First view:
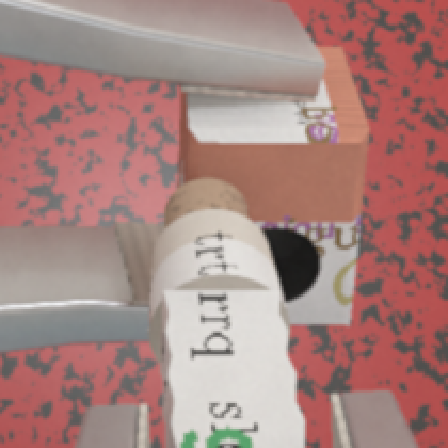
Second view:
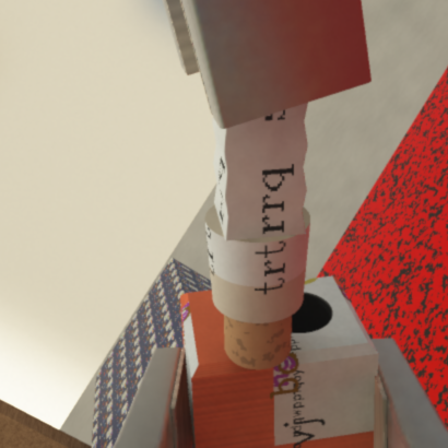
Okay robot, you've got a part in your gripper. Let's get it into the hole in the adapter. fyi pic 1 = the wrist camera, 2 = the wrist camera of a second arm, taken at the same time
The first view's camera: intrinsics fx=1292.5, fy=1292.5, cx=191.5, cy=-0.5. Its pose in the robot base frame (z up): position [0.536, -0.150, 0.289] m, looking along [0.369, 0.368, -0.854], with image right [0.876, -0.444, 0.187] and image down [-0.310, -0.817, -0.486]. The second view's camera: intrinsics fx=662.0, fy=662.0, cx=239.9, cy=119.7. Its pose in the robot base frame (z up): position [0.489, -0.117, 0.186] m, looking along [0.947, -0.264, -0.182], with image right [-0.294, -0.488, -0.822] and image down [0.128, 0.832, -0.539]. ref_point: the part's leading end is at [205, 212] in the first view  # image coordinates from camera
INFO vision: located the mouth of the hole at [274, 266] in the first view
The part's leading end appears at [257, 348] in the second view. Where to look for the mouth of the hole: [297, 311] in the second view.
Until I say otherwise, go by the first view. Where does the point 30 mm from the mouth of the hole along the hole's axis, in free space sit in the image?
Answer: [305, 446]

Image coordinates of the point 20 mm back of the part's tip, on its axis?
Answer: [218, 323]

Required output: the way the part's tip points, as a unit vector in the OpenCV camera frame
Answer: [-0.06, -0.42, 0.90]

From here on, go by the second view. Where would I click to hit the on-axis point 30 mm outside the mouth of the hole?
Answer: [298, 137]

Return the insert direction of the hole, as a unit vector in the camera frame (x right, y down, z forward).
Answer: [0.03, 0.94, 0.33]

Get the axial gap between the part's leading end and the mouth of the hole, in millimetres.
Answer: 0.7

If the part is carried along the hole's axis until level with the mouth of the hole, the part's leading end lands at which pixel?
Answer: [257, 352]

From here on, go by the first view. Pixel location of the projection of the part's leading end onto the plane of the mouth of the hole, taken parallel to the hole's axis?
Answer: [205, 208]

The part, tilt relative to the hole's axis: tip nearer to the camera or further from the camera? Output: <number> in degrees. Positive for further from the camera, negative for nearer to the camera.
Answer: -1.2

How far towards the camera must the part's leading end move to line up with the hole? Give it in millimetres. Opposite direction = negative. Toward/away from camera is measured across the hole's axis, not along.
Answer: -9.5

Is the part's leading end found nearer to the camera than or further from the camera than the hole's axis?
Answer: nearer
